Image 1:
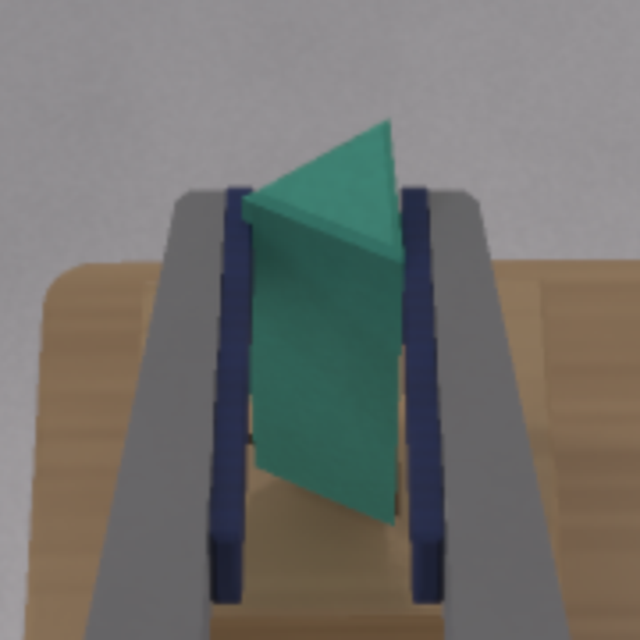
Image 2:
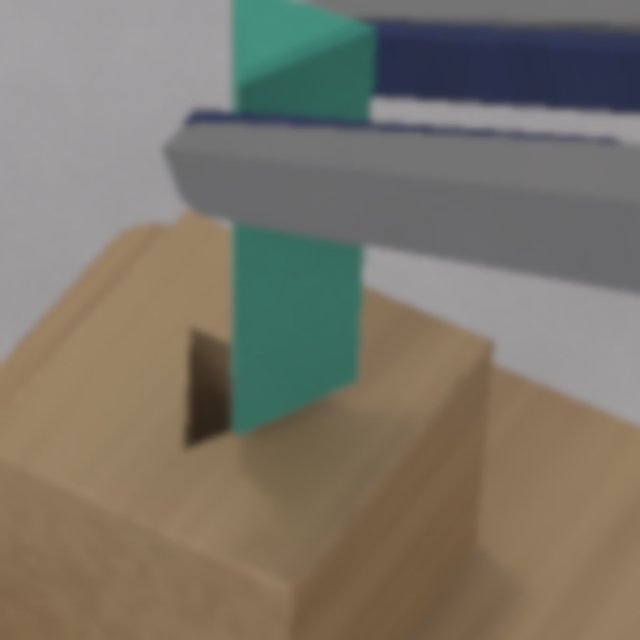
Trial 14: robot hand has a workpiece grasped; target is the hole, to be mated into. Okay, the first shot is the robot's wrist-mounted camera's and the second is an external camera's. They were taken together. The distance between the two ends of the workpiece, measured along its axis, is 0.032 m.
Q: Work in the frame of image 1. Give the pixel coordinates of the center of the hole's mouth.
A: (345, 438)
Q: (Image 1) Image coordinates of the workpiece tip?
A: (343, 465)
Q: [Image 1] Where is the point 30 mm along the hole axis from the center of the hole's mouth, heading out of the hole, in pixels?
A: (349, 177)
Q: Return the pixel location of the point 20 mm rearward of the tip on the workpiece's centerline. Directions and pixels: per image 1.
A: (344, 301)
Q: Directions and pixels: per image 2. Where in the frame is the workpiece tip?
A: (273, 388)
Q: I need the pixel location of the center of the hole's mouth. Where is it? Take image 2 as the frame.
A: (236, 388)
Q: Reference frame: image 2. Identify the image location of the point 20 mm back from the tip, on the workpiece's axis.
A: (278, 170)
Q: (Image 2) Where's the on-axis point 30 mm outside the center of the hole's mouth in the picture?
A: (236, 50)
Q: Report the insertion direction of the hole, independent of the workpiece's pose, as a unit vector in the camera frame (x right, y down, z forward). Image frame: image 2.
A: [0.02, 0.58, 0.82]
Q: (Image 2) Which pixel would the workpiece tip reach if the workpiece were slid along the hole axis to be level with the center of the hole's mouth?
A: (273, 407)
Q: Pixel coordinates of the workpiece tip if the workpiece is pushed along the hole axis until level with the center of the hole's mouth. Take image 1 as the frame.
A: (343, 479)
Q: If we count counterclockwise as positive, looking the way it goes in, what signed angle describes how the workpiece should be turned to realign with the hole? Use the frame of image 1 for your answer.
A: -3°
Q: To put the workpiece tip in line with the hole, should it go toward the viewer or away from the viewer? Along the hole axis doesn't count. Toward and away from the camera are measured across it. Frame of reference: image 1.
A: Away
